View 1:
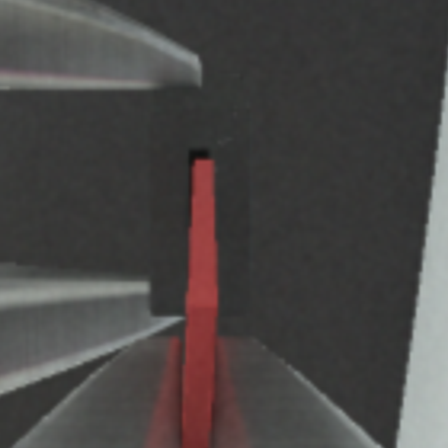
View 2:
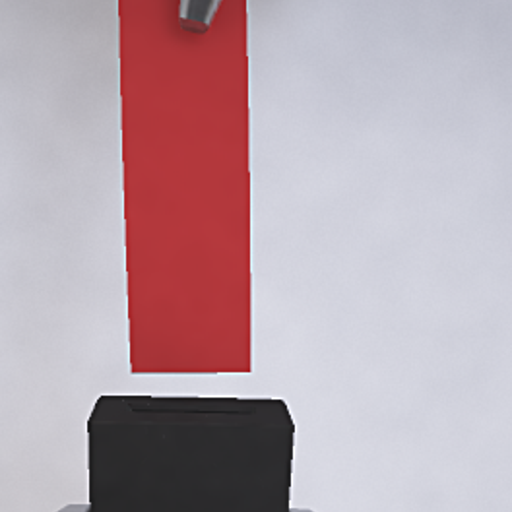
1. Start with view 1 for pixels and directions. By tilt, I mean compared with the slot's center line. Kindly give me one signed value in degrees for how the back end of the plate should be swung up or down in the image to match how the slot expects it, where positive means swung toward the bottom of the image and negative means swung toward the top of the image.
+2°
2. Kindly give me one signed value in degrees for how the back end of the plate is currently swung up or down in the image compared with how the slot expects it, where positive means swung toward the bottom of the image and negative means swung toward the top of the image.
-2°
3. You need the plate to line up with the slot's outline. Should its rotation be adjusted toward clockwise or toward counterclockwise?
It should be adjusted toward counterclockwise.
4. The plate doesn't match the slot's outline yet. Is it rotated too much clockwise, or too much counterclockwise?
It's rotated too much clockwise.
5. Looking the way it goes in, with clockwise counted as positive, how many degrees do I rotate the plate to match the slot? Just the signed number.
-3
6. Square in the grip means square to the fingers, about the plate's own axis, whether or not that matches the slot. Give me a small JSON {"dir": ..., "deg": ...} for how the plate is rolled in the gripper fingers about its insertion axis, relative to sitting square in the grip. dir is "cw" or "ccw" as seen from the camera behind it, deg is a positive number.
{"dir": "cw", "deg": 3}
